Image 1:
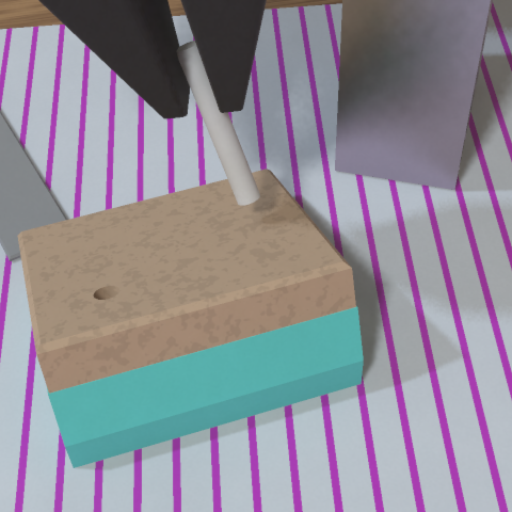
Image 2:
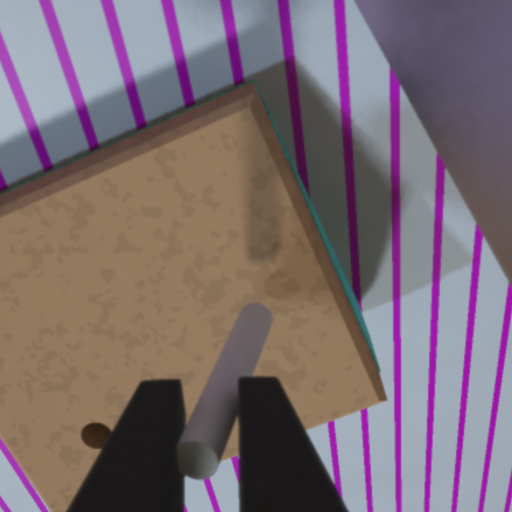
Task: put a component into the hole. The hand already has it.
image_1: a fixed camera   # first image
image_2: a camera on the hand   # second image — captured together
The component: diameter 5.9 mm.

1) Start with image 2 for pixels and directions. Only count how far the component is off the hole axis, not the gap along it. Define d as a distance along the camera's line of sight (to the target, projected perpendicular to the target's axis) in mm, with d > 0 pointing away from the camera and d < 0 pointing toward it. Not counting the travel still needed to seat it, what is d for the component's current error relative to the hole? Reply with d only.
-33.4
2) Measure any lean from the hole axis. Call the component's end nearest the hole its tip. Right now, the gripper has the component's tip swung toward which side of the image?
Right
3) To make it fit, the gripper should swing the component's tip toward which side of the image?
Left
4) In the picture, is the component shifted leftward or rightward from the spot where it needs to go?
It's shifted rightward.
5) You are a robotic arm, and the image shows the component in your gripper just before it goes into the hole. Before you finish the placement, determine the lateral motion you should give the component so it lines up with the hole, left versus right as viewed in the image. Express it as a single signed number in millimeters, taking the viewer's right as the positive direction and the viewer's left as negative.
-25.1 mm
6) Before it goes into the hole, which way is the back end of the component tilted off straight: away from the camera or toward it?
The back end is tilted 2° away from the camera.
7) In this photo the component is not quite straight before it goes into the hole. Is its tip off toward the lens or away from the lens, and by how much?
Toward the lens, 2°
